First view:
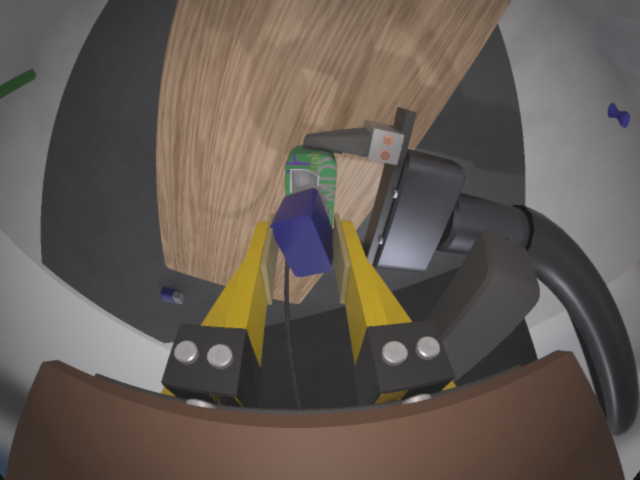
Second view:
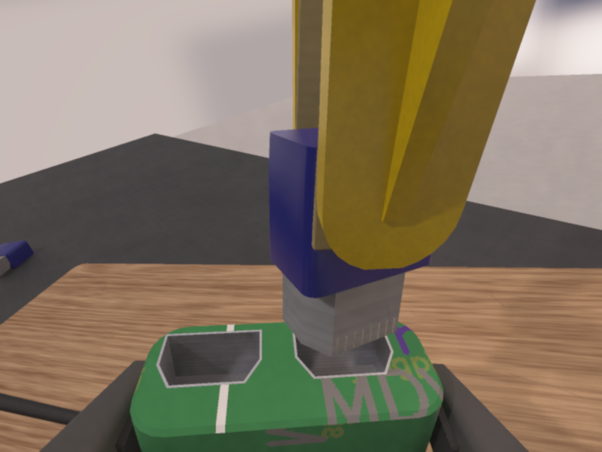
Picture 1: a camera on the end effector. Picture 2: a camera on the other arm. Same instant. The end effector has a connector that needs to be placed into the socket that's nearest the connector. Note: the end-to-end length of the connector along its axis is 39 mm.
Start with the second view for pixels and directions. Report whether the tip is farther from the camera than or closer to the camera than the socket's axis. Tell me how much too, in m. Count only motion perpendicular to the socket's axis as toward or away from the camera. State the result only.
Closer, 0.0057 m
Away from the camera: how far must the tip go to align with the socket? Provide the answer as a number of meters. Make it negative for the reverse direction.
0.0057
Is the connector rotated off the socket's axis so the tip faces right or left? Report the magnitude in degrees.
Right, 2°
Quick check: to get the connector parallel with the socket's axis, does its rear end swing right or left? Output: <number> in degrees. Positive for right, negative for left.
2
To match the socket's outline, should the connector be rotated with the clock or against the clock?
with
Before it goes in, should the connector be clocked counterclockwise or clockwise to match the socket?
clockwise
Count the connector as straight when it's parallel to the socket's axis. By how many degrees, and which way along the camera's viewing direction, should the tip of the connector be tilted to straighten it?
5° away from the camera
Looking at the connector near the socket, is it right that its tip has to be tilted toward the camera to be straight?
No
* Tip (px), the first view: (313, 203)
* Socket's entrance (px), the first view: (304, 189)
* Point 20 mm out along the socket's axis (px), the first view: (302, 205)
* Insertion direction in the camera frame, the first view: [0.00, -0.56, 0.83]
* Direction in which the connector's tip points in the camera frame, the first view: [0.09, -0.56, 0.83]
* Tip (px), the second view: (344, 323)
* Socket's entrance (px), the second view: (343, 349)
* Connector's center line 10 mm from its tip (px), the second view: (348, 282)
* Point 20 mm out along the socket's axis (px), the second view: (351, 283)
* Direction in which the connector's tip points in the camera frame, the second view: [-0.02, 0.92, 0.38]
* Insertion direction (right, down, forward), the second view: [-0.03, 0.88, 0.47]
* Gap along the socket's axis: 0.0136 m
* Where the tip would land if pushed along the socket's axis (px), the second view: (339, 368)
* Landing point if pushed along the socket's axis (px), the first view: (313, 192)
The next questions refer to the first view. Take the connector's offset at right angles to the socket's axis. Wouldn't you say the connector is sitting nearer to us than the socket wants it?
No
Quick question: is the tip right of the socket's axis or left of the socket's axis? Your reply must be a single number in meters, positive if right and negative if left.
0.0055
